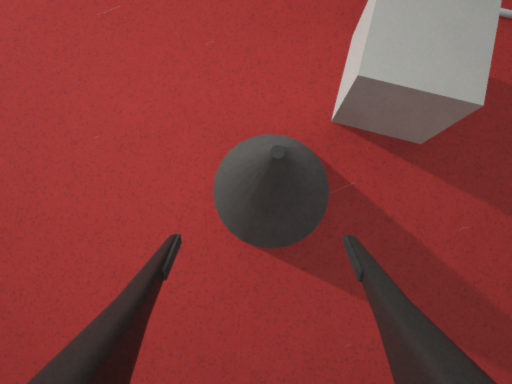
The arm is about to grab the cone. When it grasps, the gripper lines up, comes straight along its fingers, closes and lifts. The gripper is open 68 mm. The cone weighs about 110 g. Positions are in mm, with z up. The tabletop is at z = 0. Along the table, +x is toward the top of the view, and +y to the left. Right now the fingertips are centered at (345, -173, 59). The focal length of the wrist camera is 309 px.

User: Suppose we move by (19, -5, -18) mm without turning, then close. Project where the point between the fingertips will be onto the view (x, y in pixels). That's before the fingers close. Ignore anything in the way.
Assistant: (272, 200)

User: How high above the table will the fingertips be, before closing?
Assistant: 41 mm

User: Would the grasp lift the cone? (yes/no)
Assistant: no

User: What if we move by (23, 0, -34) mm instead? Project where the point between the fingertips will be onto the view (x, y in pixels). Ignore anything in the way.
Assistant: (261, 196)

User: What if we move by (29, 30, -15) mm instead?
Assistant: (200, 178)

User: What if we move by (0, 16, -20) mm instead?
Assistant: (228, 238)
